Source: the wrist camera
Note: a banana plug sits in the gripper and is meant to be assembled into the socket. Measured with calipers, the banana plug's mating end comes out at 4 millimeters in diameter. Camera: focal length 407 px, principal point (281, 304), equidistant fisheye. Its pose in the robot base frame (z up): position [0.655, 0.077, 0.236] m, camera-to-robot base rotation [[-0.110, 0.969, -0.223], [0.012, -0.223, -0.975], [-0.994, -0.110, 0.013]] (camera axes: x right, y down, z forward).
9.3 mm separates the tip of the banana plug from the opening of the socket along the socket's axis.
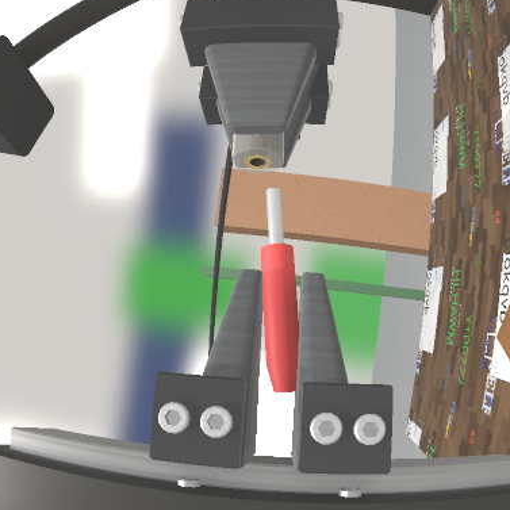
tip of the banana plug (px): (273, 189)
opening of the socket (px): (257, 162)
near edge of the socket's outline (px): (257, 158)
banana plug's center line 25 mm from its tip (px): (278, 274)
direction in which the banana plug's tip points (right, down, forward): [-0.06, -0.98, 0.19]
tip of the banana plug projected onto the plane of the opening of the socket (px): (273, 161)
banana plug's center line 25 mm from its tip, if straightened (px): (271, 274)

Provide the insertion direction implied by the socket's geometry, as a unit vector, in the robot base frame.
[-0.99, 0.03, 0.10]

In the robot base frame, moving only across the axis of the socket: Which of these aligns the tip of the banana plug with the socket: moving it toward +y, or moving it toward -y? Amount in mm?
1 mm -y

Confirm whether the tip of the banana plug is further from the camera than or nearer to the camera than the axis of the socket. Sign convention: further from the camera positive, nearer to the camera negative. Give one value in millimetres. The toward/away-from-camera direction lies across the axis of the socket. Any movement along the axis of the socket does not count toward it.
-1

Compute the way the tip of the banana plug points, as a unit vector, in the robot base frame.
[-0.98, 0.03, 0.17]

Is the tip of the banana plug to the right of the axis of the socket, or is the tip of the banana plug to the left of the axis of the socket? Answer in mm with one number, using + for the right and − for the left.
+5

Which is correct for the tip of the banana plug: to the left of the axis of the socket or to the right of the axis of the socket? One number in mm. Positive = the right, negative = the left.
+5

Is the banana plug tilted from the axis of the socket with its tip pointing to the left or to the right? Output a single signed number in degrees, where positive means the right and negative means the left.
-4
